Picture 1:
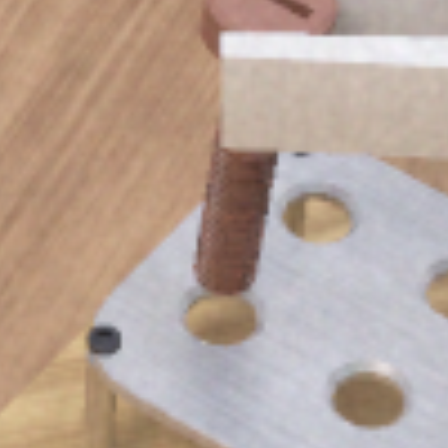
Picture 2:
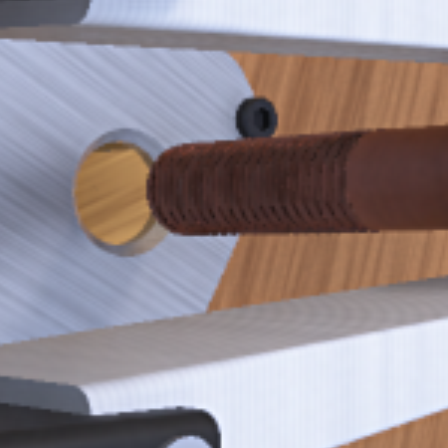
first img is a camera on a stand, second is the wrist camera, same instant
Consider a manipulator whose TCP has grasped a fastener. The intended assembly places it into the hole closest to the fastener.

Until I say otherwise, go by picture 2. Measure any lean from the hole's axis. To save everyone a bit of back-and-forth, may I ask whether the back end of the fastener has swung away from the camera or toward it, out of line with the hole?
Toward
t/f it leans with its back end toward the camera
true
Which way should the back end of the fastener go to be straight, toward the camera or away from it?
Away from the camera, by 3°.
